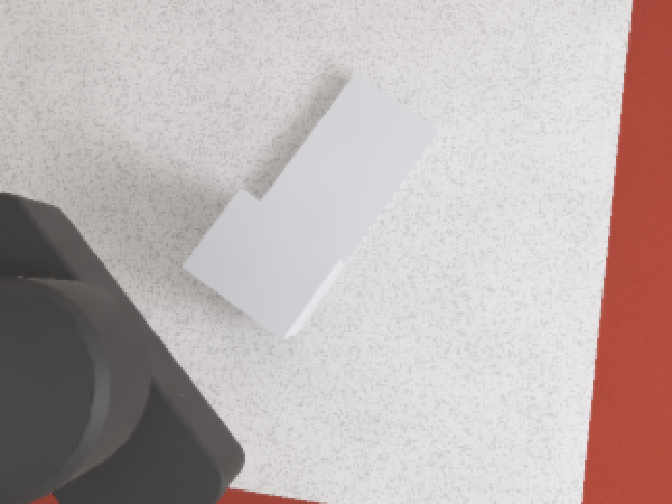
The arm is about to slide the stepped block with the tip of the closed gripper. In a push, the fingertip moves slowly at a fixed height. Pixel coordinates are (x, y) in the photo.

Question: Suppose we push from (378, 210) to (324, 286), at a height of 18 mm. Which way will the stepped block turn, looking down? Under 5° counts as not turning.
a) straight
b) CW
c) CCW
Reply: b
